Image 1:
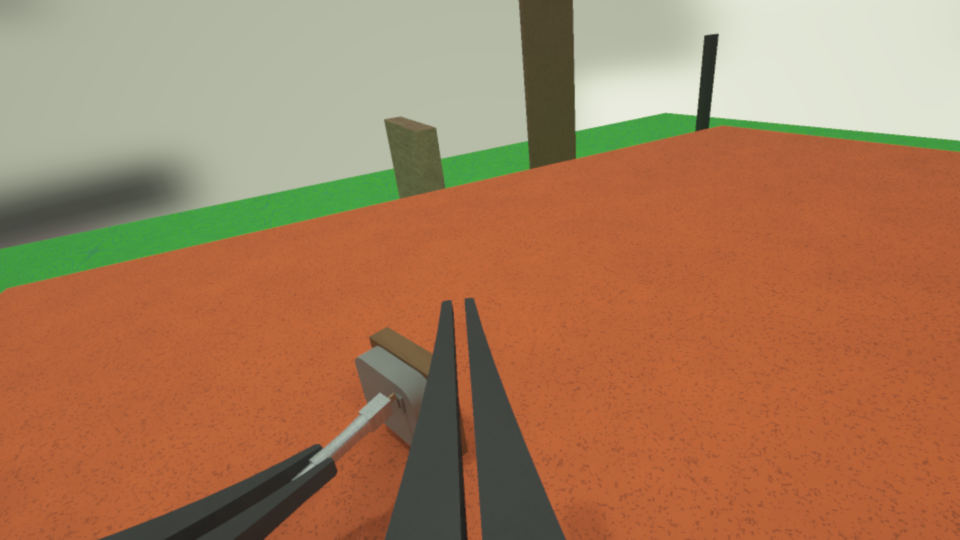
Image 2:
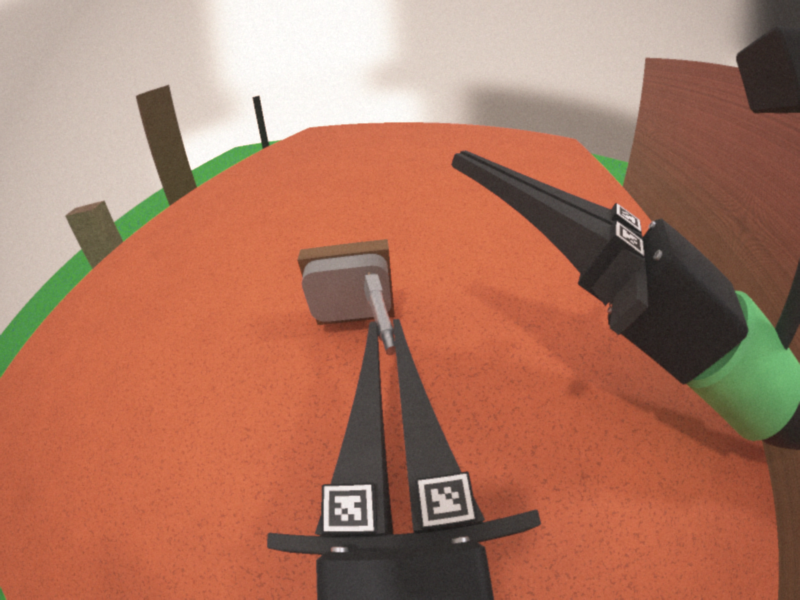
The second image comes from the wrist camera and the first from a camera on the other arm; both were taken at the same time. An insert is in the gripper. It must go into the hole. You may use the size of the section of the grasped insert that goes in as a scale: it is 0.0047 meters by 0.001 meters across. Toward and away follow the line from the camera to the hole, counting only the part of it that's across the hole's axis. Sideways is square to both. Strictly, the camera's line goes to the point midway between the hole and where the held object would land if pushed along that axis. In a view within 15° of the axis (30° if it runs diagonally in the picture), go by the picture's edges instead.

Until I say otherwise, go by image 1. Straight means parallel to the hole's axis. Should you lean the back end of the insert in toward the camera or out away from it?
away
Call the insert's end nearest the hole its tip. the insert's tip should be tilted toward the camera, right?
yes
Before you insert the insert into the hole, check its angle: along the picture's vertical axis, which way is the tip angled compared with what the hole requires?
Up
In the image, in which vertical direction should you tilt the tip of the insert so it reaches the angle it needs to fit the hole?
Down
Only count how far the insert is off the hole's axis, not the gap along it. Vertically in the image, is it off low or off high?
High
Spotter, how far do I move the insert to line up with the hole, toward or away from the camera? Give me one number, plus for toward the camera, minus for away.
-2 mm
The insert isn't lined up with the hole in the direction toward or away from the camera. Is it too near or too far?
Too near
